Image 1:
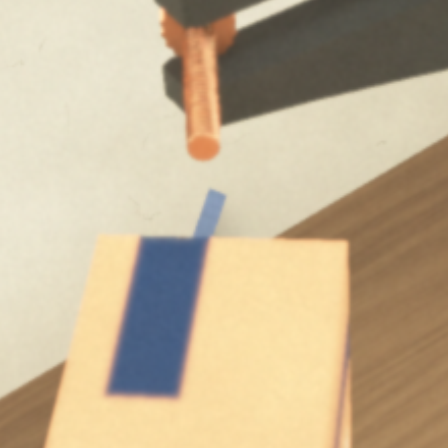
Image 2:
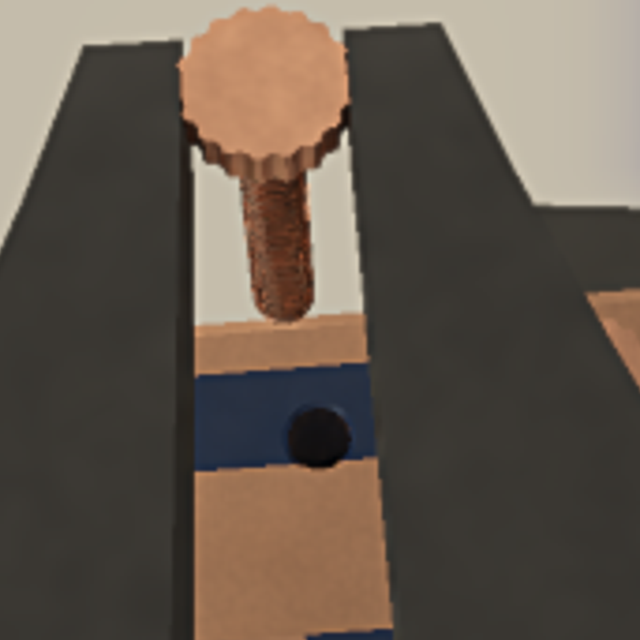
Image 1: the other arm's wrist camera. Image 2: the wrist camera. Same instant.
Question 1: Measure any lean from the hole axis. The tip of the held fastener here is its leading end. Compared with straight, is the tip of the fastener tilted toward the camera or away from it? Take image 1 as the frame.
The tip is tilted 6° toward the camera.
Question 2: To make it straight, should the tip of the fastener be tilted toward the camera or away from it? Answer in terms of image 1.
The tip should be tilted 6° away from the camera.
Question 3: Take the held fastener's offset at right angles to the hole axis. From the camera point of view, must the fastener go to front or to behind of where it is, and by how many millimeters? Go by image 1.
To front, 1 mm
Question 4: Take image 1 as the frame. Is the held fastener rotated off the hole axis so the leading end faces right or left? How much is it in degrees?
right, 8°
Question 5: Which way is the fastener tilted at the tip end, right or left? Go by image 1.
Right
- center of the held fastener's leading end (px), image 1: [203, 148]
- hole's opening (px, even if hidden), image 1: [204, 307]
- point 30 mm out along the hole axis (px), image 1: [239, 118]
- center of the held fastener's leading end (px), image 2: [283, 297]
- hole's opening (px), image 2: [319, 437]
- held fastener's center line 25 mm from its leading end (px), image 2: [266, 100]
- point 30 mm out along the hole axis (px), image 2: [281, 328]
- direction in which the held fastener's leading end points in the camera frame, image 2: [0.03, 0.47, 0.88]
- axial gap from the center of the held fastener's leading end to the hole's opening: 25 mm
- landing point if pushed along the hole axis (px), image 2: [314, 390]
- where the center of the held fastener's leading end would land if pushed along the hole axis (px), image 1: [171, 305]
